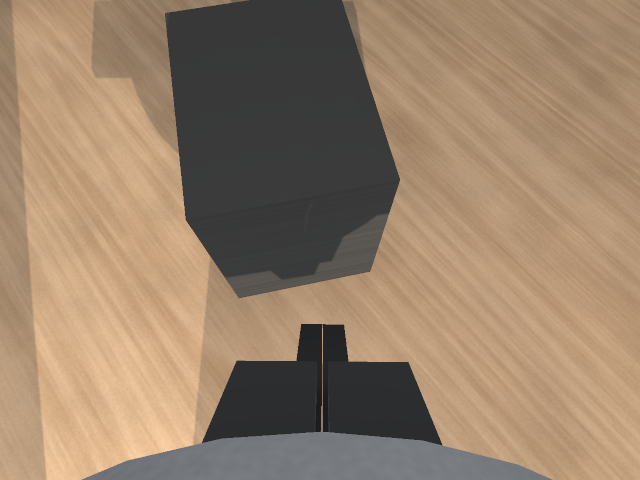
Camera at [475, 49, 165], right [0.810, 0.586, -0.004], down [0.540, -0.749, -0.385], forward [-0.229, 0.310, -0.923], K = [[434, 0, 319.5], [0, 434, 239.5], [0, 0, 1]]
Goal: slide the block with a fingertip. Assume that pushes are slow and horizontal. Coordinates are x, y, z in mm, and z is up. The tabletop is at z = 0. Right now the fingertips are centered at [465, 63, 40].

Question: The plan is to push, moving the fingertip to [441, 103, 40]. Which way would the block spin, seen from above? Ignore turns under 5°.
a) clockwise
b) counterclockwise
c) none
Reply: b

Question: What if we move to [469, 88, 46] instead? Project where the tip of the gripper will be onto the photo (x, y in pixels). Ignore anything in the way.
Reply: [382, 286]
